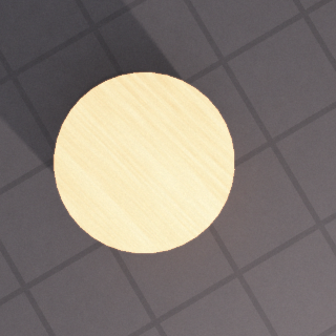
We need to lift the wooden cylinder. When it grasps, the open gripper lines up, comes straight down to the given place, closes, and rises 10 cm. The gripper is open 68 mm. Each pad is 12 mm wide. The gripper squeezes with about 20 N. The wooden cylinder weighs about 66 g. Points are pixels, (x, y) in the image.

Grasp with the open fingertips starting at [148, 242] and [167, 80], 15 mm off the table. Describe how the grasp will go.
A finger hits the wooden cylinder on the way in.
